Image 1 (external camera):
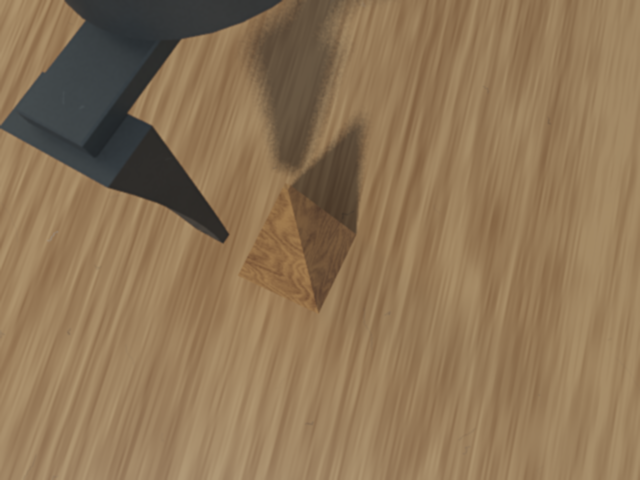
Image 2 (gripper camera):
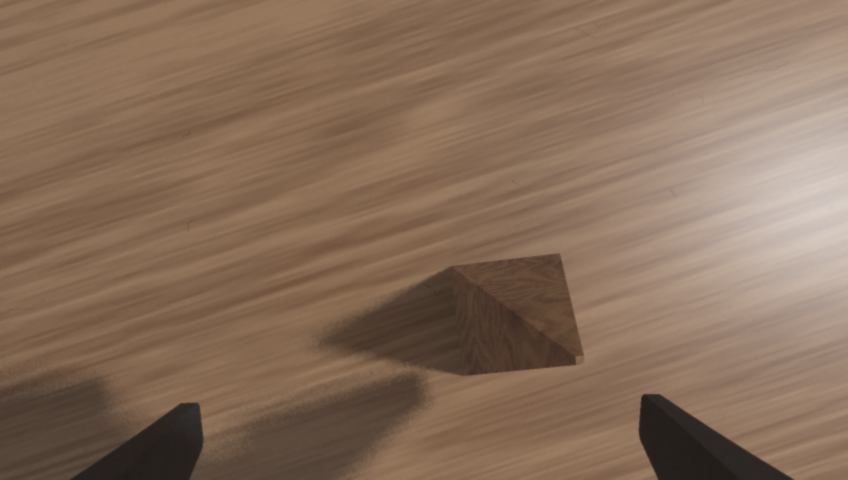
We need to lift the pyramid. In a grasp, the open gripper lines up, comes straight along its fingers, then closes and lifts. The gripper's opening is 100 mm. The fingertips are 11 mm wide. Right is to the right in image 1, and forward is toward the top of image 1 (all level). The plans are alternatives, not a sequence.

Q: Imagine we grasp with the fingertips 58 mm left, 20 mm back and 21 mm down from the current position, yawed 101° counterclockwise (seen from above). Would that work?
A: No.

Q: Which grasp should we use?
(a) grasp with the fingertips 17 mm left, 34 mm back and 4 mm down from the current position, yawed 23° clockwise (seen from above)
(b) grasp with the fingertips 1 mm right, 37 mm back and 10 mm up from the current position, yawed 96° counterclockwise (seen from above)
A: (b)

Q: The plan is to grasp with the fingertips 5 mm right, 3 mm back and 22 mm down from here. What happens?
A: It slips out as the fingers close.

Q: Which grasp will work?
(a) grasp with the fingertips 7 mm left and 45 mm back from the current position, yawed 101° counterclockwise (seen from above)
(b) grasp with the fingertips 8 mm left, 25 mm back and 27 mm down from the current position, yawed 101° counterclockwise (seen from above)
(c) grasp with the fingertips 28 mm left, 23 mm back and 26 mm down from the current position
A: (b)

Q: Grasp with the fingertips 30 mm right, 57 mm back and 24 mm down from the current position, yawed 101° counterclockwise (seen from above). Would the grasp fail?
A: Yes.
